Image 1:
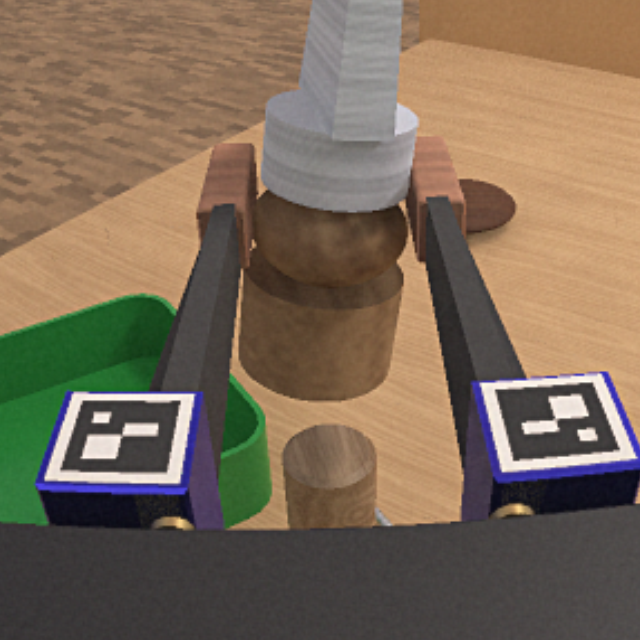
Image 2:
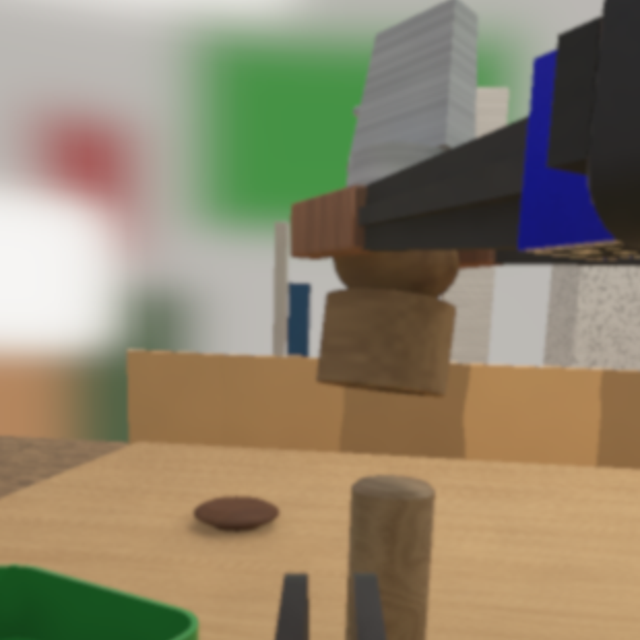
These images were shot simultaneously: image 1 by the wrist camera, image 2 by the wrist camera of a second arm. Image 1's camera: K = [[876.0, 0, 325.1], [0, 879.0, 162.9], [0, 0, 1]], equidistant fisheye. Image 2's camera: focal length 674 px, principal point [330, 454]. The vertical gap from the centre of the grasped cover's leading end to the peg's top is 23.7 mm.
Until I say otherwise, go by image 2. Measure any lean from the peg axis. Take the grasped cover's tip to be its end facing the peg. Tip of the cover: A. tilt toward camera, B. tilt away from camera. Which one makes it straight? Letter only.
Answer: B
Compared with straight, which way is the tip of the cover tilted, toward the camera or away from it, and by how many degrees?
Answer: Toward the camera, 7.8°
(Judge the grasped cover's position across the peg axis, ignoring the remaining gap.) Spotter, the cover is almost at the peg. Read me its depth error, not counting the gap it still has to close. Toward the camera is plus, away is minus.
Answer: -2.3 mm
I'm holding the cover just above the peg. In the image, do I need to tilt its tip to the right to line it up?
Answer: Yes
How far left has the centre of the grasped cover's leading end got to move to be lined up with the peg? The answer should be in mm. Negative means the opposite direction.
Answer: -4.6
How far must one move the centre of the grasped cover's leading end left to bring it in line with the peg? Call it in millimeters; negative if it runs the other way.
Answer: -4.6
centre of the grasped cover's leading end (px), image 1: [314, 357]
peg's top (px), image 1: [328, 450]
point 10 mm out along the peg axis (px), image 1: [327, 418]
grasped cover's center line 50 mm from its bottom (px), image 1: [339, 140]
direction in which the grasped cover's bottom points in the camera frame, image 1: [-0.10, 0.93, 0.35]
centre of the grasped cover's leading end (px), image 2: [380, 389]
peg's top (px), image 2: [393, 482]
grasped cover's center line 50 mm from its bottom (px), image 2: [404, 190]
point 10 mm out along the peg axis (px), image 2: [395, 444]
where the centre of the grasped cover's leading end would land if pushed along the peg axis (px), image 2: [375, 480]
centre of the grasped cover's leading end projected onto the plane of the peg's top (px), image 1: [318, 437]
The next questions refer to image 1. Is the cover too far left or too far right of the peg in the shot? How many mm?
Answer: Left, 2.3 mm
